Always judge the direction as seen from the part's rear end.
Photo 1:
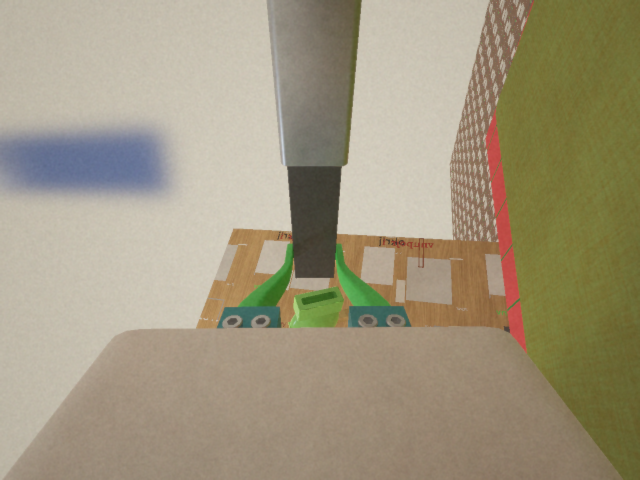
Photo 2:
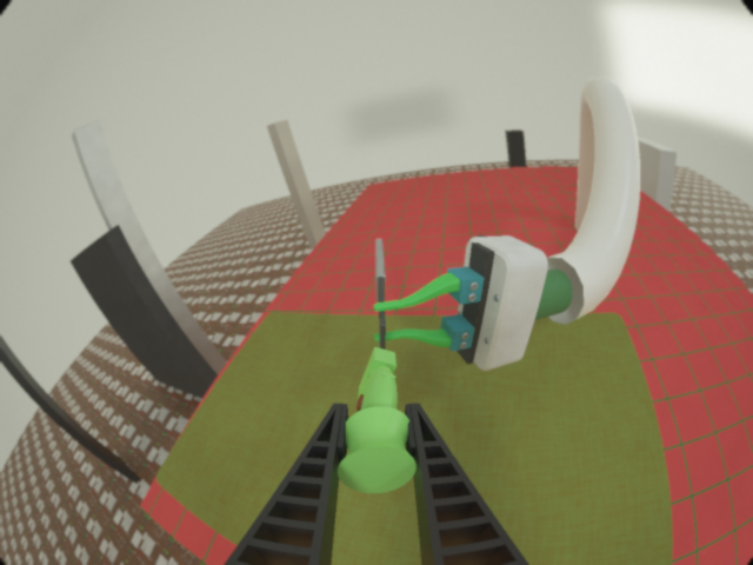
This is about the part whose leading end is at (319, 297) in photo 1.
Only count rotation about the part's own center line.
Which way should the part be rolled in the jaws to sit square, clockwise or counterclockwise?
counterclockwise
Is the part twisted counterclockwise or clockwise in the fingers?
clockwise
